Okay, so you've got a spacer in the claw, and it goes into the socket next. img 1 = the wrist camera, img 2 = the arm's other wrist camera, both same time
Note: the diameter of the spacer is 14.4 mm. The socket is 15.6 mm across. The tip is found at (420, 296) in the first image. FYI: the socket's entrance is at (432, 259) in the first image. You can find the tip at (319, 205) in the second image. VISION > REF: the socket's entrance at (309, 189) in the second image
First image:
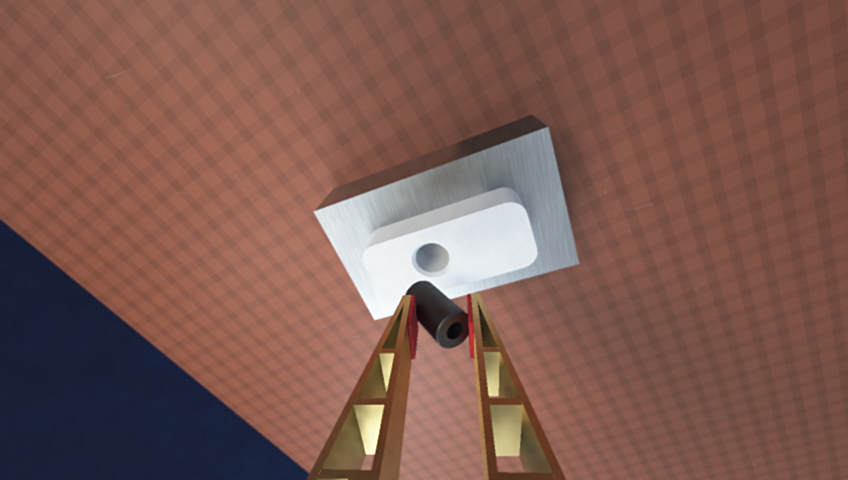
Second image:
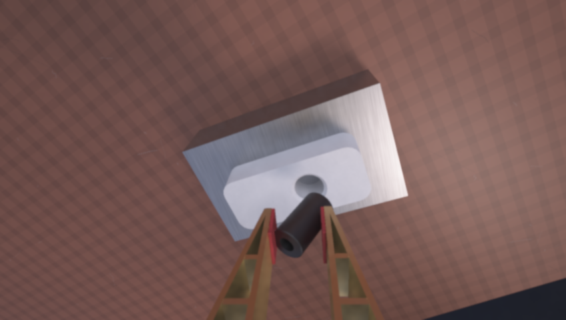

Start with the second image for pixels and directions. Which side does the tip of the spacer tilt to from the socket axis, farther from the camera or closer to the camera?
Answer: closer
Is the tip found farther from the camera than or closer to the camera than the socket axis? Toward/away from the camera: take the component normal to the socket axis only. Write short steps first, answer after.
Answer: The second image: tip at (319, 205), socket at (309, 189)
The first image: tip at (420, 296), socket at (432, 259)
Let g be the gap along the axis, d the offset away from the second image's camera, and s the offset to the right in the second image
s ≈ 4.4 mm
In the second image it looks 7.4 mm out along the axis: 0.55 g + 0.84 d - 0.02 s = 7.4
In the first image it looks 15.2 mm out along the axis: 0.52 g - 0.85 d + 0.12 s = 15.2
Solving: g = 20.7 mm, d = -4.6 mm
Answer: closer
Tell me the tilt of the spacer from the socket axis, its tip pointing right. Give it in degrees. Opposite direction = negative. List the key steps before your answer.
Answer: Tip at (319, 205)
20 mm back along its center line: (295, 233)
If it were straight, that would be at (321, 235)
The difference has a component of 25.5 px left
At about 2.47 px/mm, that's 25.5 / 2.47 = 10.3 mm
Its tail end leans asin(10.3 / 20) = 31° that way, so its tip points right
Answer: +31
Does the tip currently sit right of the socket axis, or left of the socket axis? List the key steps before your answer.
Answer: Tip at (319, 205), socket at (309, 189)
Gap along the axis ≈ 20.7 mm
Pushed straight in, it lands at (317, 181)
Its miss has a component of 8.6 px right
Scale that way ≈ 1.94 px/mm
Offset = 8.6 / 1.94 = 4.4 mm
Answer: right
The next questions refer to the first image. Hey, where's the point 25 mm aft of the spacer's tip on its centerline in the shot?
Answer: (452, 328)
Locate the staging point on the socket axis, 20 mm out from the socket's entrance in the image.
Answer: (430, 285)
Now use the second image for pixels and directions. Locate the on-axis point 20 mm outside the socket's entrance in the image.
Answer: (309, 212)
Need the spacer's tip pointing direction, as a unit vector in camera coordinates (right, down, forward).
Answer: [0.56, -0.49, 0.67]
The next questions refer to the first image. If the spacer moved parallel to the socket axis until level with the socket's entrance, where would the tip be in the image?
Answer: (423, 269)
